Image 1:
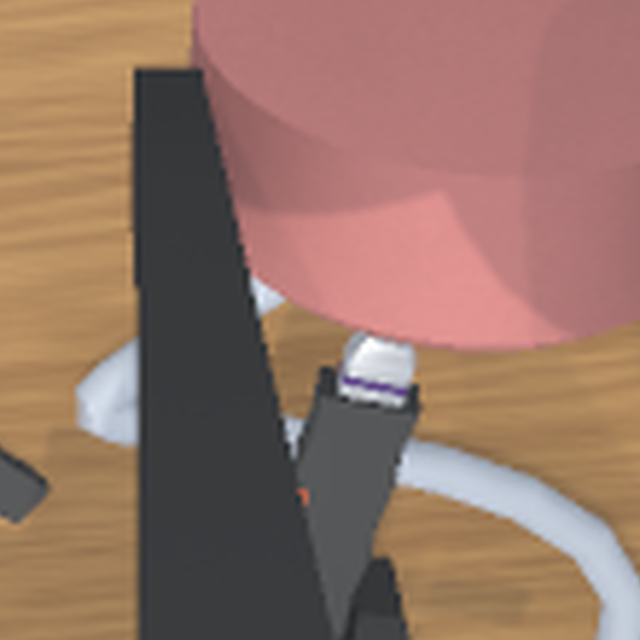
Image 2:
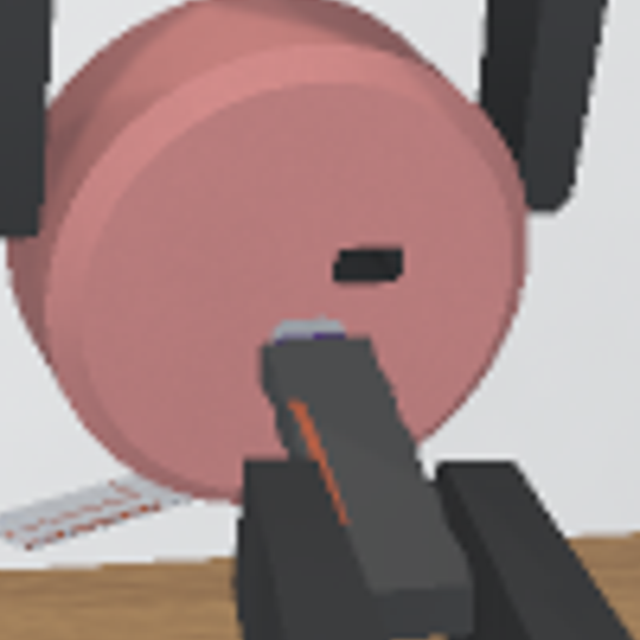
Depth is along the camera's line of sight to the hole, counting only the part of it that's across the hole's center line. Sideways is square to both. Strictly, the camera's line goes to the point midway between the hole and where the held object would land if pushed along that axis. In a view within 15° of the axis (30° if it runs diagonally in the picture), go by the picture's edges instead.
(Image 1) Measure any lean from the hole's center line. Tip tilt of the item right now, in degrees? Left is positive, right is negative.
-9°

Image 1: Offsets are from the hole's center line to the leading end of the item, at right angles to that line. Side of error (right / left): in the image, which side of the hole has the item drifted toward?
Left

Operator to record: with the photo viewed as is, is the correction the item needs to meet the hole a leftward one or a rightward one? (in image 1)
Rightward
